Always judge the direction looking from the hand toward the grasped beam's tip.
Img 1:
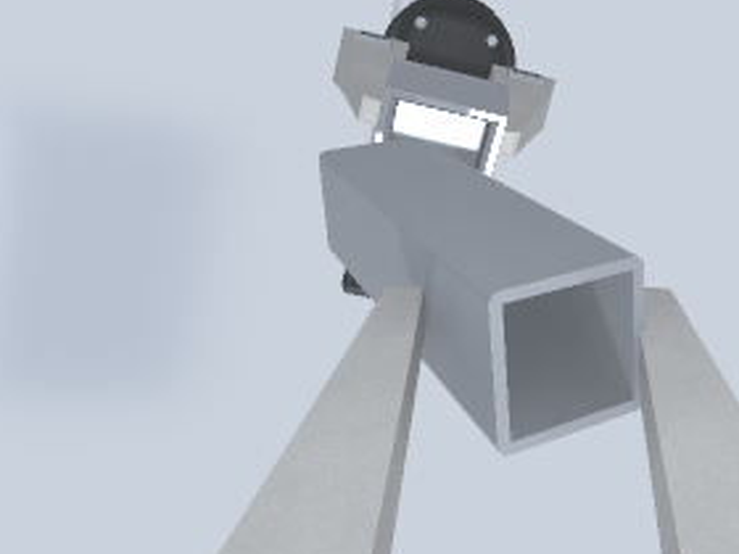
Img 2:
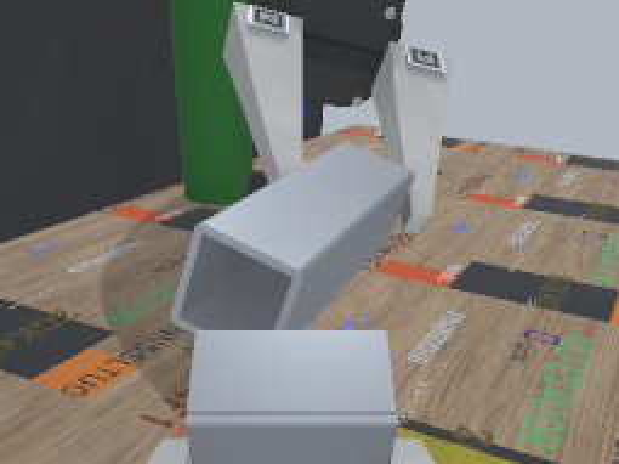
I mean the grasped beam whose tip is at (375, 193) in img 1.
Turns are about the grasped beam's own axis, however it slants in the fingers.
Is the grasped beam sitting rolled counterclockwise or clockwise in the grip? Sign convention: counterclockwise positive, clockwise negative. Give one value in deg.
3.5
